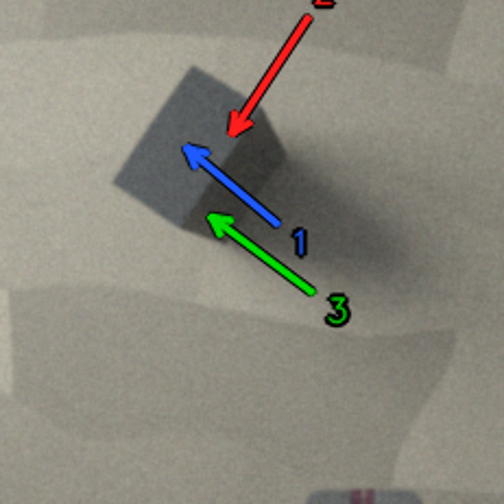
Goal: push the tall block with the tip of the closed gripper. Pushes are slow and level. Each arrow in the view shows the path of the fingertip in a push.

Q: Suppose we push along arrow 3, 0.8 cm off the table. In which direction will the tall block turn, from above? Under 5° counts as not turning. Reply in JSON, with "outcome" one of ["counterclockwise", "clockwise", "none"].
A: {"outcome": "clockwise"}
